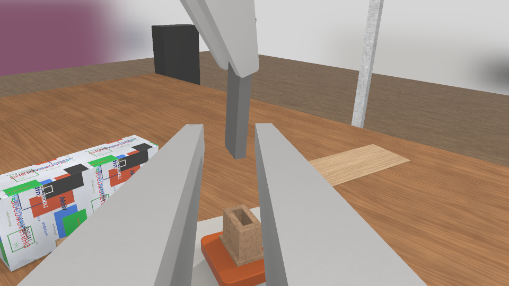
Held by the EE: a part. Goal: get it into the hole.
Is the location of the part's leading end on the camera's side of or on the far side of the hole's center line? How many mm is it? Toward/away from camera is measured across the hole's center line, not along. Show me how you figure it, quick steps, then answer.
Tip at (234, 151), hole at (242, 216)
Gap along the axis ≈ 37.8 mm
Pushed straight in, it lands at (234, 206)
Its miss has a component of 10.1 px away from the camera
Scale that way ≈ 0.92 px/mm
Offset = 10.1 / 0.92 = 11.0 mm
So: 11.0 mm to the far side
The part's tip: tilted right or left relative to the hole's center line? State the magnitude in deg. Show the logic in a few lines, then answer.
Tip at (234, 151)
30 mm back along its center line: (237, 104)
If it were straight, that would be at (235, 102)
The difference has a component of 2.4 px right
At about 1.82 px/mm, that's 2.4 / 1.82 = 1.3 mm
Its back end leans asin(1.3 / 30) = 2° that way, so its tip points left
So: 2 degrees left
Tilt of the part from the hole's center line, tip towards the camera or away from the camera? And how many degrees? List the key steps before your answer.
If it were straight, the part would be seen about 66° from end-on
It's seen about 60° from end-on
Its back end leans 66 - 60 = 6° towards the camera, so its tip points away from the camera
So: 6 degrees away
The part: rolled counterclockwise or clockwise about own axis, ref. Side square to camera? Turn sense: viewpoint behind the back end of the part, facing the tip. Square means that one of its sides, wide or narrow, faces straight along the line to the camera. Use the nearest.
counterclockwise
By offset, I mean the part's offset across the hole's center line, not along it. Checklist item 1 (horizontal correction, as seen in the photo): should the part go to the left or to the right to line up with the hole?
Right
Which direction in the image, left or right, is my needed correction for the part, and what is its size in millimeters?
Right, 5.1 mm
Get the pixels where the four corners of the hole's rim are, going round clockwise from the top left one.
(231, 210), (241, 208), (253, 222), (243, 225)
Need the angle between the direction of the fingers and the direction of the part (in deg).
21
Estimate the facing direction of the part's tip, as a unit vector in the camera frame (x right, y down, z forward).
[-0.08, 0.88, 0.47]
